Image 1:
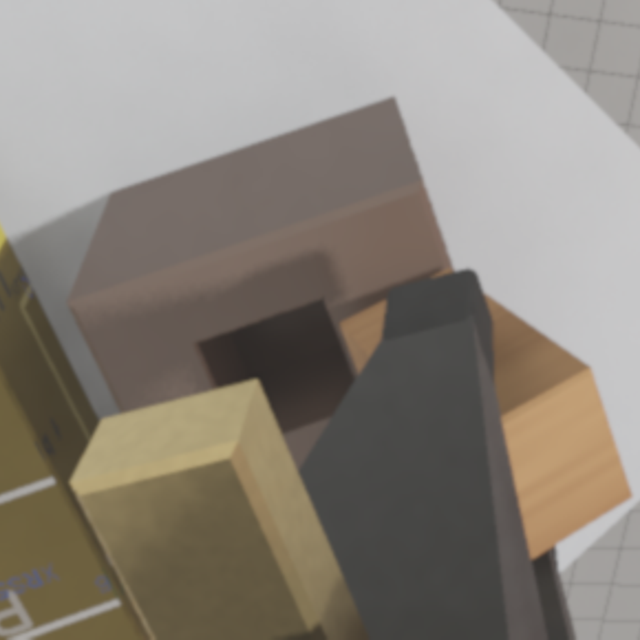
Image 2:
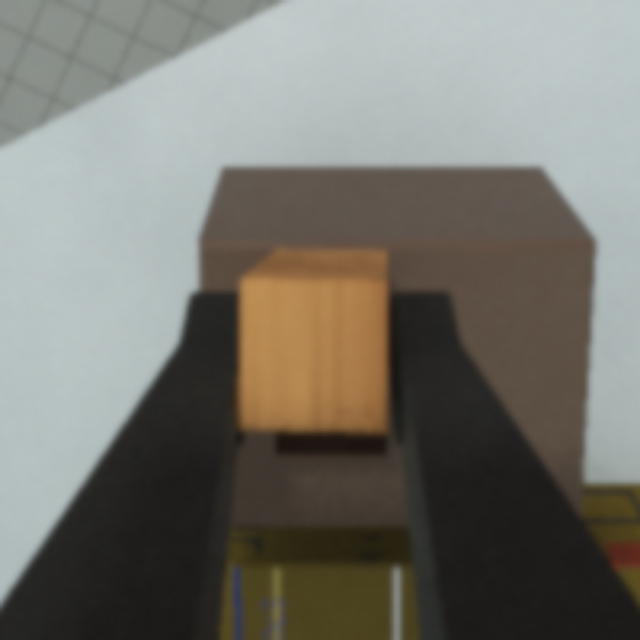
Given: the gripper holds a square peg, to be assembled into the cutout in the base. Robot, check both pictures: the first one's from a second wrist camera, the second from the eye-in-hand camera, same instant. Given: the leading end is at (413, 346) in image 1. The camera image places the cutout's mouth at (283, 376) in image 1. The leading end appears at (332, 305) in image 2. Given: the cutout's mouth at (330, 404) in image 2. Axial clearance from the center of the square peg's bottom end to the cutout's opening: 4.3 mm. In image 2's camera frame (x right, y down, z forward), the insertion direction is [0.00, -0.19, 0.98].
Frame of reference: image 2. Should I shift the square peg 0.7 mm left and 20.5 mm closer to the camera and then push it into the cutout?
No. That move goes the wrong way. Tilt the square peg's back end 3 deg right and 17 deg farther from the camera, pivoting on its leading end. Shift the square peg 0.7 mm left and 20.5 mm farther from the camera. Then guide it straight in.
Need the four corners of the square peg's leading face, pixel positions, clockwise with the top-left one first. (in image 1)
(342, 323), (445, 272), (480, 368), (381, 421)
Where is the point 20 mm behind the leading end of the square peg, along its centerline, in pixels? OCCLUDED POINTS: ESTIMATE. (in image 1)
(466, 396)
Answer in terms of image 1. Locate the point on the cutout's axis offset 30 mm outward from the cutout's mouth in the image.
(282, 502)
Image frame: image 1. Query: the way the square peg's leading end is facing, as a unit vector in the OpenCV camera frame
[-0.40, -0.14, 0.90]
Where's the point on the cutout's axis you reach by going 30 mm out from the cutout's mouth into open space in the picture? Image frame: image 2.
(332, 513)
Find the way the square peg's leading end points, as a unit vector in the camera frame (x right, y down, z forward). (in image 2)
[0.07, 0.10, 0.99]
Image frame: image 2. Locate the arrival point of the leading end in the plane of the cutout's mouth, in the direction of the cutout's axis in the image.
(331, 294)
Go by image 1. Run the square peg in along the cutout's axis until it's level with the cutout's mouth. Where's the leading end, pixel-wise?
(410, 332)
